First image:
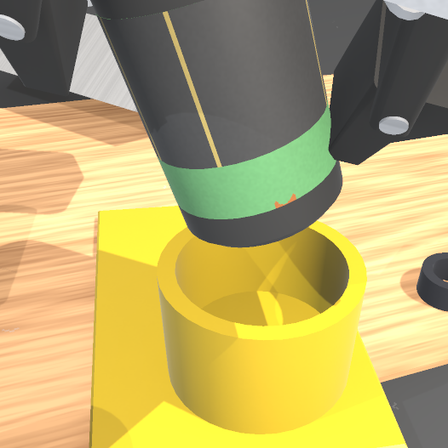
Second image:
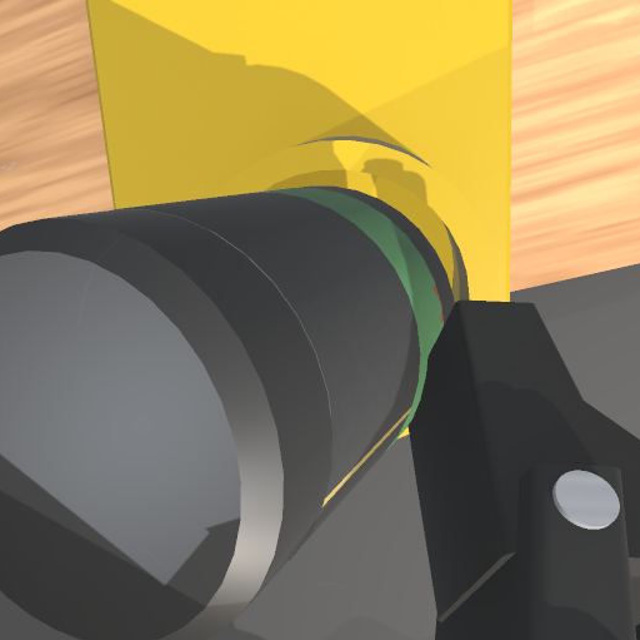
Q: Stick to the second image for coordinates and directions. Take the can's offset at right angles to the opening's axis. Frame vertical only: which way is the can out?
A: Toward the top
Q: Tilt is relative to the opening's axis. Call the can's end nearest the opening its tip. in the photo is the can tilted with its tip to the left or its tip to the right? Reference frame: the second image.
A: right
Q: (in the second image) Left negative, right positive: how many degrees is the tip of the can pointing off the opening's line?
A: 17°
